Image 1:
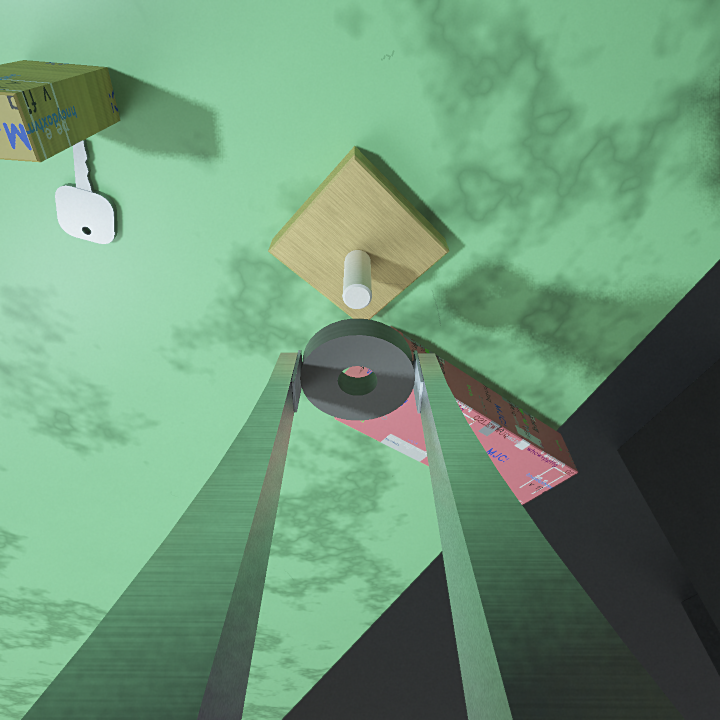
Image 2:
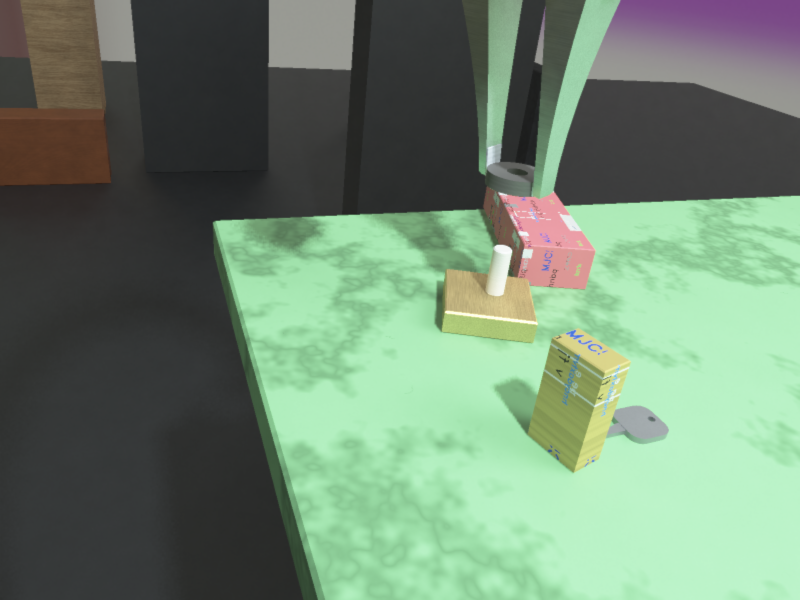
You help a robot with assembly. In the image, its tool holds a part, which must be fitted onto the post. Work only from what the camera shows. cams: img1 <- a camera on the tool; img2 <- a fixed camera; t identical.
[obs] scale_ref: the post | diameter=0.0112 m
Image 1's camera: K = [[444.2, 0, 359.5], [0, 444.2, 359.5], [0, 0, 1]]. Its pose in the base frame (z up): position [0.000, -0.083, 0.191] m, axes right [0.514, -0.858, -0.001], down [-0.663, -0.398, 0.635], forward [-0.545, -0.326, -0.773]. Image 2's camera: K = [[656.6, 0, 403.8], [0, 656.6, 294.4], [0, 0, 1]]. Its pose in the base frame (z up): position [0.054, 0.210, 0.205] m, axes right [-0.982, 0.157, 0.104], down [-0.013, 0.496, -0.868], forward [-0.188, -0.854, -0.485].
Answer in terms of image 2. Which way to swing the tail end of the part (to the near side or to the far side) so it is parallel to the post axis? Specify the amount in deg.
0°
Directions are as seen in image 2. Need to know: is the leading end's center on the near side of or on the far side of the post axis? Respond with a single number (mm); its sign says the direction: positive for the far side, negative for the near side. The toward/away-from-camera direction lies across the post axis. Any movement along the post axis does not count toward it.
0.2
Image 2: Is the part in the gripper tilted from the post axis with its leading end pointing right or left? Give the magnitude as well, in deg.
0°
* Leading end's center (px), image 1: (357, 363)
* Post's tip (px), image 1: (357, 297)
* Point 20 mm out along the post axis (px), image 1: (357, 328)
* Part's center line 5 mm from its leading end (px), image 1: (357, 373)
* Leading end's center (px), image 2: (514, 186)
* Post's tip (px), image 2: (502, 248)
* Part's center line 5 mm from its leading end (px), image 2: (516, 177)
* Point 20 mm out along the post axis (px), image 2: (509, 217)
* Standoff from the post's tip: 38.9 mm
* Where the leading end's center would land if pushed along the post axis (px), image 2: (502, 248)
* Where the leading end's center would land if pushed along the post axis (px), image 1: (358, 297)
